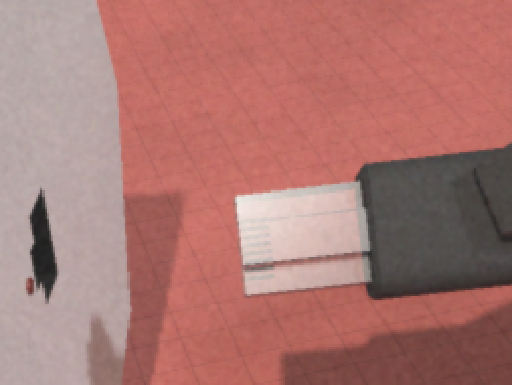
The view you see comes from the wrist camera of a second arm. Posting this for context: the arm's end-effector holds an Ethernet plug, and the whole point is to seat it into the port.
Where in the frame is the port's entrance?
[44, 246]

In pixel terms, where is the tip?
[238, 248]

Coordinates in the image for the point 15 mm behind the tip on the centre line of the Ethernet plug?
[364, 233]

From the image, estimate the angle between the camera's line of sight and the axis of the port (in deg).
75.2°

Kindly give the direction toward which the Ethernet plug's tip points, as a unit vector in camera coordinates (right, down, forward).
[-0.99, 0.11, 0.06]

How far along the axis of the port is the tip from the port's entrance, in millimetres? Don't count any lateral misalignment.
23 mm

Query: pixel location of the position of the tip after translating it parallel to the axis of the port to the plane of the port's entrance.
[55, 252]

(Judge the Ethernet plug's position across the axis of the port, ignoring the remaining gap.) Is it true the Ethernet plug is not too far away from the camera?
No

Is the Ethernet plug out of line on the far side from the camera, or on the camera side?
On the far side from the camera, 5 mm.

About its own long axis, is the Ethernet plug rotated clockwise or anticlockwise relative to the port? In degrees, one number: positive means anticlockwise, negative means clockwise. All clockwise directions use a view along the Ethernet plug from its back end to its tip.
-36.6

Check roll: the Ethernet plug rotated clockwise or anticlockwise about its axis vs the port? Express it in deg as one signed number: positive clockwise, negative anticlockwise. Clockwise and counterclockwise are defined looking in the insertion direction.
36.6

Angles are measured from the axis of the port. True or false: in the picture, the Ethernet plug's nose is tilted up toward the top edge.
False

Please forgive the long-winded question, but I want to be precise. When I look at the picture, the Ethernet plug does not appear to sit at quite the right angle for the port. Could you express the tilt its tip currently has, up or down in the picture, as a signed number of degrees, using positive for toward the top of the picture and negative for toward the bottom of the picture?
-5.1°

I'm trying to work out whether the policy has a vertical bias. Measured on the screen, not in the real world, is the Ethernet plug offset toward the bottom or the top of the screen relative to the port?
Bottom

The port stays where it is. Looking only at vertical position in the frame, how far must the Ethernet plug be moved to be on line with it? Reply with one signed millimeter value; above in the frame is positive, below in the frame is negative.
+1 mm

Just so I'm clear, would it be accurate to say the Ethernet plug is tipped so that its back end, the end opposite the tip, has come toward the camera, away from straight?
No

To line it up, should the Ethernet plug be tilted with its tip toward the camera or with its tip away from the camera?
Tilt it 6.5° with its tip away from the camera.
